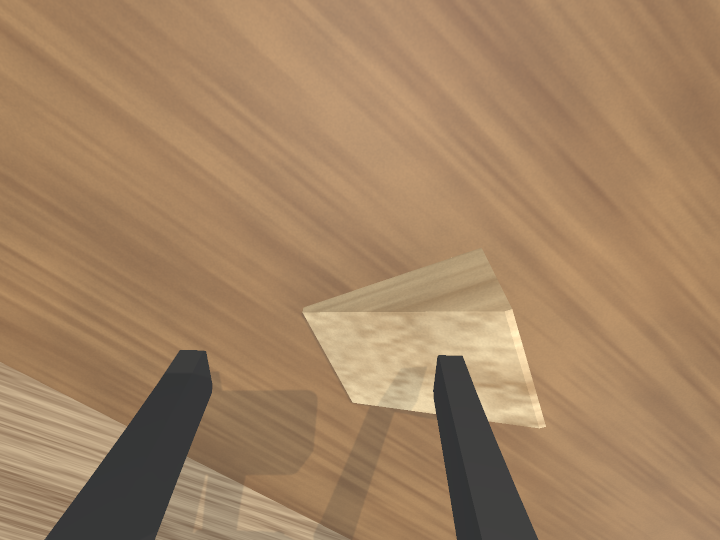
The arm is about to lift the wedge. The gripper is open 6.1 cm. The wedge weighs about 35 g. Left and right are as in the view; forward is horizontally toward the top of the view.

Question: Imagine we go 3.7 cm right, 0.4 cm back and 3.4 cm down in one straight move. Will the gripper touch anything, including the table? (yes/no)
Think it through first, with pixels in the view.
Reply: Path of the gripper's tip: (322, 370) to (441, 313)
Height above the table: 3.9 cm to 0.5 cm
After 1.2 cm, a finger hits the wedge at (482, 341).
Answer: yes
